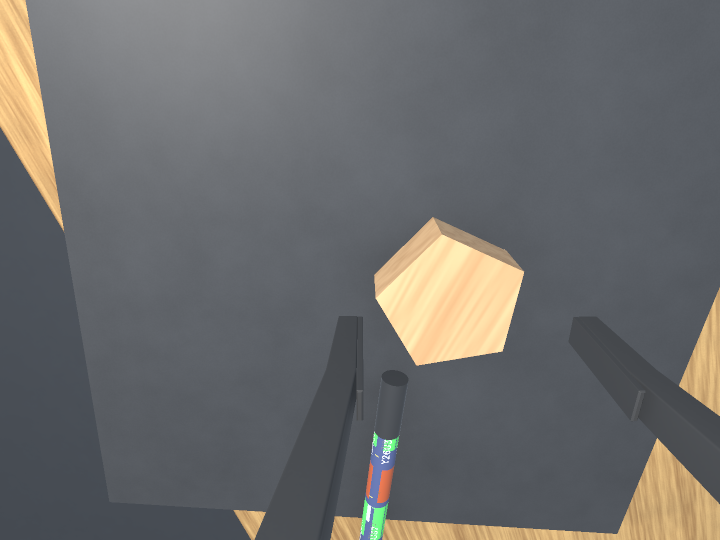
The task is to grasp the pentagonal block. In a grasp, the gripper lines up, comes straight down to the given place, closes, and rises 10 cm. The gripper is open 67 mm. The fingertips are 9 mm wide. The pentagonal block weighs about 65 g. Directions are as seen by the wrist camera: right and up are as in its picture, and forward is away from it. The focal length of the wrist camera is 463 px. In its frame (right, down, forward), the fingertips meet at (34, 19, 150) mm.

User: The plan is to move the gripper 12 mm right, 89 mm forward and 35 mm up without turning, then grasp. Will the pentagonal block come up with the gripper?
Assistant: No

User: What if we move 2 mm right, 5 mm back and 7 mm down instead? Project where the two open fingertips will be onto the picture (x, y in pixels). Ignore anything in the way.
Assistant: (370, 352) and (584, 353)

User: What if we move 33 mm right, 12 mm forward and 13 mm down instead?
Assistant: (456, 361) and (649, 362)

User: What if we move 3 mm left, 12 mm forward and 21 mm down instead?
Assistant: (354, 385) and (546, 386)

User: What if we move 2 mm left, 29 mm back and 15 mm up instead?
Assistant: (355, 284) and (612, 285)

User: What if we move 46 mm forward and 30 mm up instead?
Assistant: (362, 243) and (520, 243)

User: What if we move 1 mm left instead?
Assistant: (358, 328) and (566, 329)

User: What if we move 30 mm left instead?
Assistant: (269, 328) and (476, 329)

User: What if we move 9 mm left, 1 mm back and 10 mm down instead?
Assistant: (335, 360) and (544, 361)
